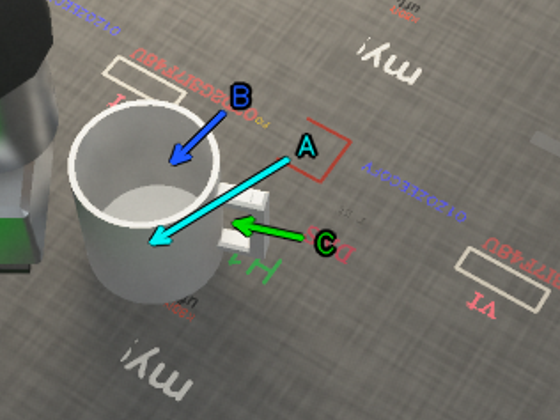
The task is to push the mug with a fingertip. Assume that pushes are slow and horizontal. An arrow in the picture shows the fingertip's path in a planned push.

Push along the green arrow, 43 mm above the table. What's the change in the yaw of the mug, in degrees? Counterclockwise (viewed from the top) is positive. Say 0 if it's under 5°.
0
